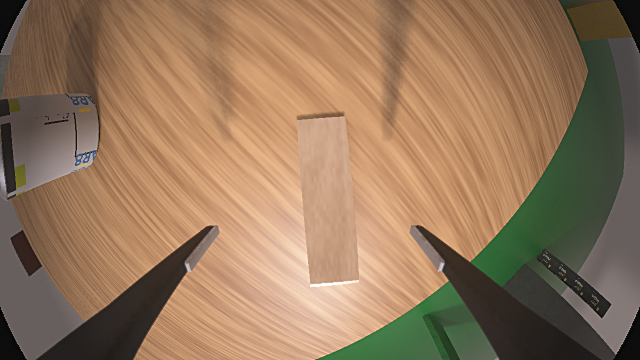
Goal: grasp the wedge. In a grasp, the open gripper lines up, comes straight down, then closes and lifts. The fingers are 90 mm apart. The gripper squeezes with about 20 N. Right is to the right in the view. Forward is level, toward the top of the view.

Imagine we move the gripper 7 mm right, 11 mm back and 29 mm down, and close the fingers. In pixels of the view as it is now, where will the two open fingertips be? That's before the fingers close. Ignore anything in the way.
(251, 223) and (399, 222)

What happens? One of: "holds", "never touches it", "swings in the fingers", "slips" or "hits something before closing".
holds
